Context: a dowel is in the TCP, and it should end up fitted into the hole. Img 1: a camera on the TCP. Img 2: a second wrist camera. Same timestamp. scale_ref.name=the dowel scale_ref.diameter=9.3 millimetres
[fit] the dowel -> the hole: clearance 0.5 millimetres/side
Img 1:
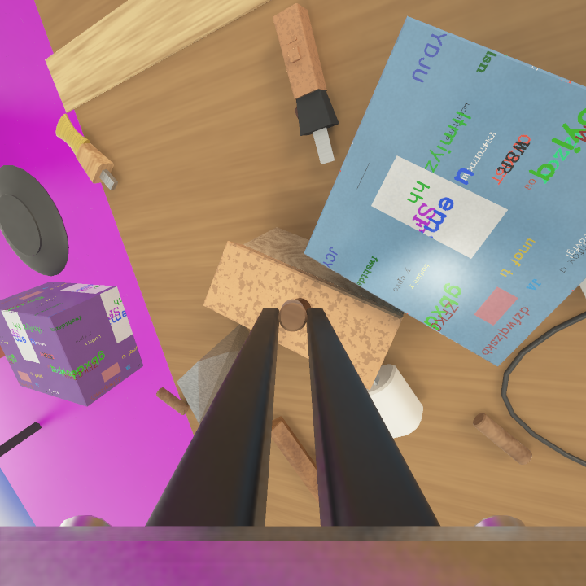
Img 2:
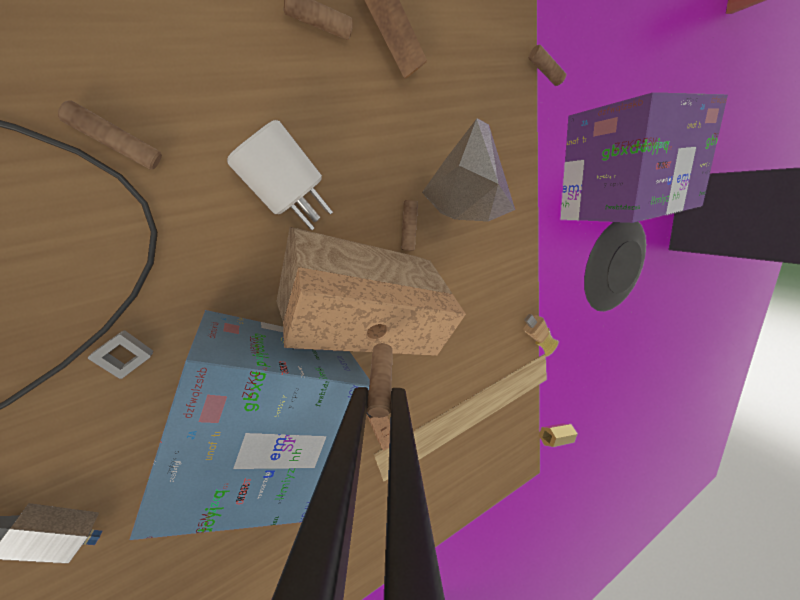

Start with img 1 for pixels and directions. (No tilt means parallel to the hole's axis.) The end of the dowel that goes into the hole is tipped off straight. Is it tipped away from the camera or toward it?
away
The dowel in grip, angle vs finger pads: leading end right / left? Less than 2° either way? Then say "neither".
neither
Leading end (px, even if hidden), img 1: (292, 310)
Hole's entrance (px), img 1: (299, 309)
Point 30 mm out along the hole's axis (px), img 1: (275, 314)
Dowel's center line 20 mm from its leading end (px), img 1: (292, 314)
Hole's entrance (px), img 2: (377, 332)
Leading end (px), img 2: (382, 348)
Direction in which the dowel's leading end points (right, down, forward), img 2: [0.01, -0.66, 0.75]
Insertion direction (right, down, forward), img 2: [-0.30, -0.64, 0.71]
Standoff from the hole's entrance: 10.0 mm
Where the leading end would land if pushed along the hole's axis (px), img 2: (377, 333)
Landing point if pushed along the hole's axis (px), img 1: (299, 309)
